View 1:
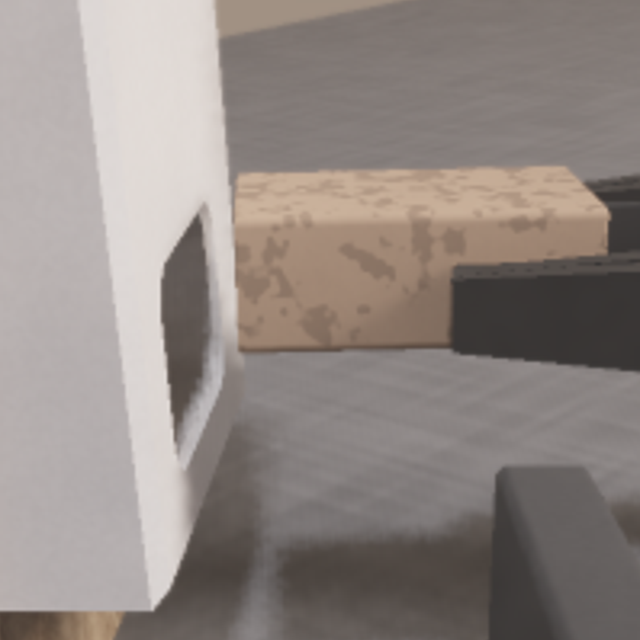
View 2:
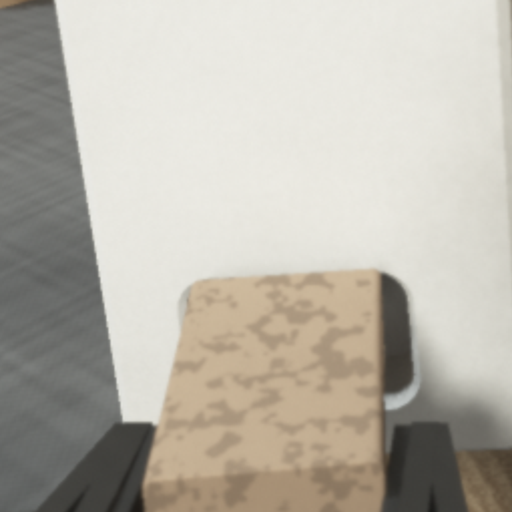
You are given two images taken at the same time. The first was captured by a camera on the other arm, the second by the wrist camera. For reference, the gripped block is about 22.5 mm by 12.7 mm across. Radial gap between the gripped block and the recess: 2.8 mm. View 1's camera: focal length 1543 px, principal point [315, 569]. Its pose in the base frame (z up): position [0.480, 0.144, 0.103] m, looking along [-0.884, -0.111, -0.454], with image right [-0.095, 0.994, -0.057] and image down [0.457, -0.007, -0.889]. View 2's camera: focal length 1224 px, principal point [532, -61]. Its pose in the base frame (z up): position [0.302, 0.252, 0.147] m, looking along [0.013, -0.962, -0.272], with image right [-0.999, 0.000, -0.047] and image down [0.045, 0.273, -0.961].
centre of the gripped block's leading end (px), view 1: [237, 259]
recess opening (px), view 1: [195, 330]
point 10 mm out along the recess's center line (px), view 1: [296, 328]
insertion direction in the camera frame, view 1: [-0.99, 0.01, 0.11]
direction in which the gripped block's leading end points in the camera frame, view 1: [-1.00, 0.03, -0.02]
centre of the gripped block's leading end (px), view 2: [289, 318]
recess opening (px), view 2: [299, 345]
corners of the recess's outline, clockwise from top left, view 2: [180, 285], [404, 276], [415, 402], [198, 411]
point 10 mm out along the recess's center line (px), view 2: [284, 394]
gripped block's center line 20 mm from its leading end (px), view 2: [278, 430]
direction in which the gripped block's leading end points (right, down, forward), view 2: [-0.12, -0.30, 0.94]
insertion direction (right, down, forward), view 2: [0.00, -0.27, 0.96]
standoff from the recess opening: 4.8 mm
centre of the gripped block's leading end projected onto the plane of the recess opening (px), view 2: [297, 296]
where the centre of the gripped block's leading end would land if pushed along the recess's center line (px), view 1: [189, 261]
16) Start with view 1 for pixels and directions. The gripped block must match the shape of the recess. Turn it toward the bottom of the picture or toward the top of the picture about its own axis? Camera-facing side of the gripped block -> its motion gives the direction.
down
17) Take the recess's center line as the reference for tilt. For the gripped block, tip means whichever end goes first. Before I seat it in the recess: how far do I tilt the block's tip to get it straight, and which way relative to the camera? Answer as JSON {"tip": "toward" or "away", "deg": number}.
{"tip": "away", "deg": 7}
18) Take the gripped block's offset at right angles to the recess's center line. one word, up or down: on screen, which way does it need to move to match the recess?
down
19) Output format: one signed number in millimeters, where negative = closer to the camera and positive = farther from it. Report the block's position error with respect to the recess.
-1.7
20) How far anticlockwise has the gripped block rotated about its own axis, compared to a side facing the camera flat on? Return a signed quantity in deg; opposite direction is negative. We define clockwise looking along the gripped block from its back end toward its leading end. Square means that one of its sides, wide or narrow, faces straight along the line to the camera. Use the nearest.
+13
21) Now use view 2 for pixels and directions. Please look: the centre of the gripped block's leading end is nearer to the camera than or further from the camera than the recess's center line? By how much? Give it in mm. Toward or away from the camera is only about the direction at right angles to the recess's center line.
6.6 mm nearer
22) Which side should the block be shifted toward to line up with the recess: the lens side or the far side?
the far side
